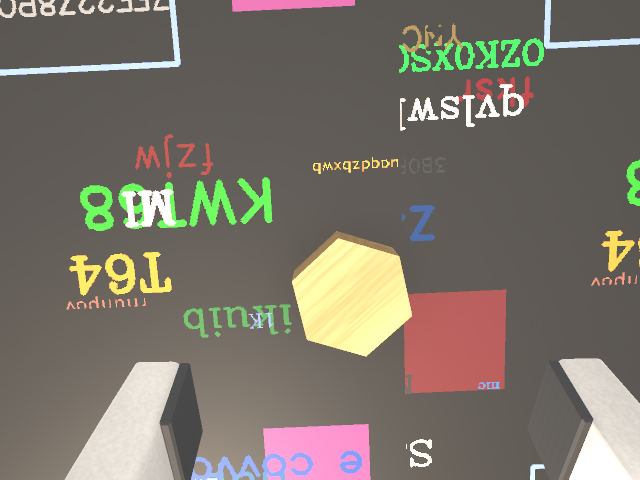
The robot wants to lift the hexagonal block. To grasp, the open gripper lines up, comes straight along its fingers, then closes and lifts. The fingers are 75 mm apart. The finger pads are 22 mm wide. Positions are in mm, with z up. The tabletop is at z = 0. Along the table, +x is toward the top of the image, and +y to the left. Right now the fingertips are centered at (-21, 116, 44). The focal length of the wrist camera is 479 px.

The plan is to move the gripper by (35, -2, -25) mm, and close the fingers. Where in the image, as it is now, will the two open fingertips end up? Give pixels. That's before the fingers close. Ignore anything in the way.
(222, 223) and (510, 220)

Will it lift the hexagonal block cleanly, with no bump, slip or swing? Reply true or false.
false
